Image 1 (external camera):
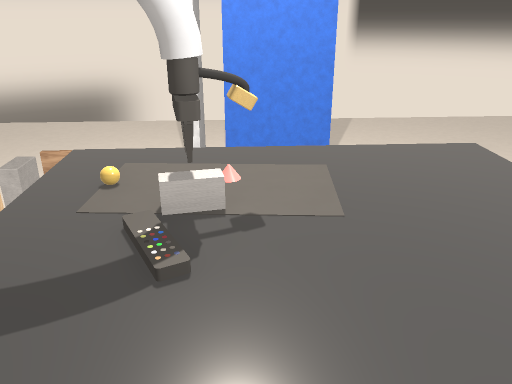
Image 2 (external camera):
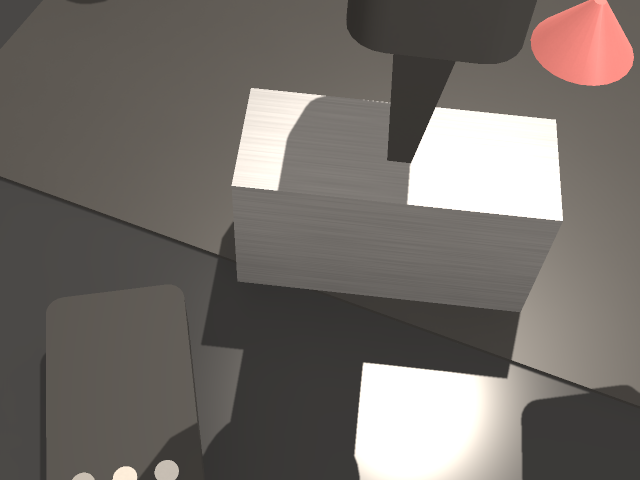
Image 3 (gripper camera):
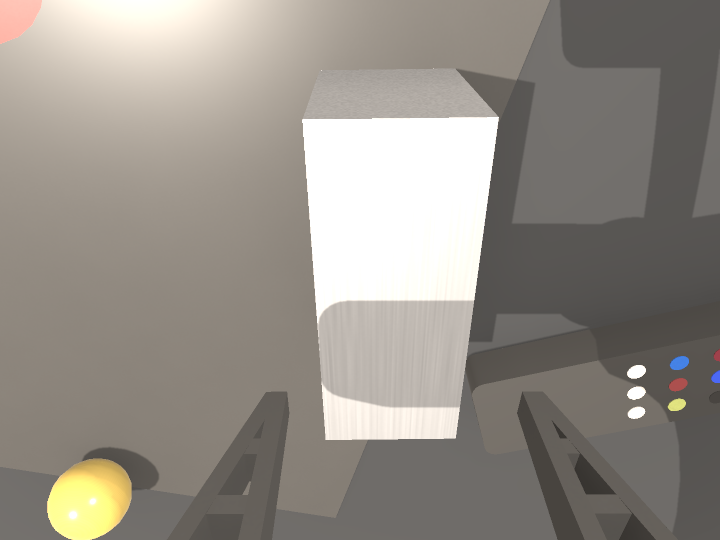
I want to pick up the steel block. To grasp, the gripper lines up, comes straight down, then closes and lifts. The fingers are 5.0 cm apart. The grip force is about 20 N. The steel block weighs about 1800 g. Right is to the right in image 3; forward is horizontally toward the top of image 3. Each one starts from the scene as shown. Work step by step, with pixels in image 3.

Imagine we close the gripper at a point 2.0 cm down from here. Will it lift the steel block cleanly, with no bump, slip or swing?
Open fingertips: [297, 342] and [497, 342]
Their height above the table: 6.6 cm
Way in: clear.
Between the pads: nothing. They close 1.0 cm short of it.
Answer: No

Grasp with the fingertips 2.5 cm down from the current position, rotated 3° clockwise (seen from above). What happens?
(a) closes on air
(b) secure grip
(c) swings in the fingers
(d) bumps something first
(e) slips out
Open fingertips: [300, 324] and [493, 332]
Their height above the table: 6.1 cm
Way in: clear.
Between the pads: nothing. They close 0.5 cm short of it.
Answer: a

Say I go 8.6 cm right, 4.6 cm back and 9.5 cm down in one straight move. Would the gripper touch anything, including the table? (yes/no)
Path of the gripper's tip: [404, 402] to [583, 310]
Height above the table: 8.6 cm to -0.9 cm
After 4.5 cm, a finger hits the steel block at [404, 349].
Answer: yes
